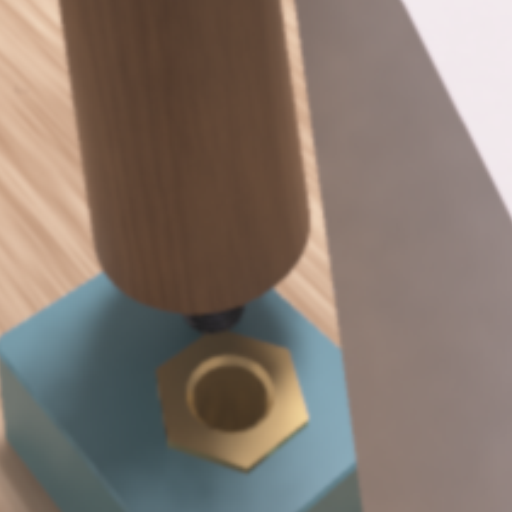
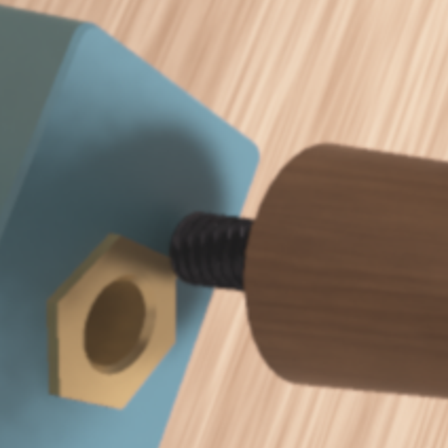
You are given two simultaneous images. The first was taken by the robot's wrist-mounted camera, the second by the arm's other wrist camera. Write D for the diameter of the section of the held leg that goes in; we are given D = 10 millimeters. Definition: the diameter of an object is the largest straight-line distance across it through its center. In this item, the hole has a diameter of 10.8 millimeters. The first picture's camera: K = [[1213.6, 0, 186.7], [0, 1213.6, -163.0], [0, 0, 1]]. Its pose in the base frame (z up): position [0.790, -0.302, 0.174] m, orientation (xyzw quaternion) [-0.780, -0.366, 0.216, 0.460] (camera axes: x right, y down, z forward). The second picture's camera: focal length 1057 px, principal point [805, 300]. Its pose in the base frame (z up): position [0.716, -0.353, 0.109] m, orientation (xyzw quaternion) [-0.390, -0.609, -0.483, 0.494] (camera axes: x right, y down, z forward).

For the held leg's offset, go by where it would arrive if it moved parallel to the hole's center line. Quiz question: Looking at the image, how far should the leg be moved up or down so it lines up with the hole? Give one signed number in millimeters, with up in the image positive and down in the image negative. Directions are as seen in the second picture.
-11.3 mm
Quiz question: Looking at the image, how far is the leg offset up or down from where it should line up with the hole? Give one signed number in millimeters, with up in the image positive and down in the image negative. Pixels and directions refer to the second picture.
+11.3 mm
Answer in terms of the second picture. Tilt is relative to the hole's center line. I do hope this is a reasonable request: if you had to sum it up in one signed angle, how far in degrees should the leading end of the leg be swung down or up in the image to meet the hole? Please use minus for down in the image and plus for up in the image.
+4°
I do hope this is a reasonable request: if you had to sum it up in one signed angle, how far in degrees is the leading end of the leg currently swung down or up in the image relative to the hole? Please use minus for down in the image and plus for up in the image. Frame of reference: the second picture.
-4°
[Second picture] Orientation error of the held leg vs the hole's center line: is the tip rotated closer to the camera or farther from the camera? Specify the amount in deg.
4° farther
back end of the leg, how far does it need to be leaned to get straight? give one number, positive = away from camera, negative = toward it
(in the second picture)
+4°
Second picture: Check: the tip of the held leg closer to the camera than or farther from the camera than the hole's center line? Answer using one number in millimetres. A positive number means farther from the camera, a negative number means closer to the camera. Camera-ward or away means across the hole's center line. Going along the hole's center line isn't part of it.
8.7
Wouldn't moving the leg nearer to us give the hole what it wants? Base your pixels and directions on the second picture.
Yes
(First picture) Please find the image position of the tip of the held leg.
[213, 308]
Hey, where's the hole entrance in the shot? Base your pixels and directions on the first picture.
[230, 393]
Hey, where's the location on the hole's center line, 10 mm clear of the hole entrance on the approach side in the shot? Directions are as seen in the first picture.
[231, 346]
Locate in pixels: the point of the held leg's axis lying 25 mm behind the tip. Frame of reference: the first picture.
[196, 188]
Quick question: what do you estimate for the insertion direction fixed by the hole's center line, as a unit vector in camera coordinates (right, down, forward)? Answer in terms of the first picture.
[0.00, 0.88, 0.48]
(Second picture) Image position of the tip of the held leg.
[193, 248]
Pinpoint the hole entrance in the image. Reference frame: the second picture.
[121, 324]
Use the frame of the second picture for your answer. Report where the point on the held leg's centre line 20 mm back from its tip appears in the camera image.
[335, 266]
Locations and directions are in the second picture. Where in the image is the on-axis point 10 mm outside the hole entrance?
[199, 341]
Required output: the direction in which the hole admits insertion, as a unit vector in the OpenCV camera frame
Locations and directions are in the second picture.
[-0.98, -0.20, 0.05]
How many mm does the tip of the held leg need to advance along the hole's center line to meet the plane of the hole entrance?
0.6 mm
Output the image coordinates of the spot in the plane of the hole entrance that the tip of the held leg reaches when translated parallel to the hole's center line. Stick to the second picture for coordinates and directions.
[189, 247]
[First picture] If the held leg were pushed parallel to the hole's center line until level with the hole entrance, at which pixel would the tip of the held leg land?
[213, 311]
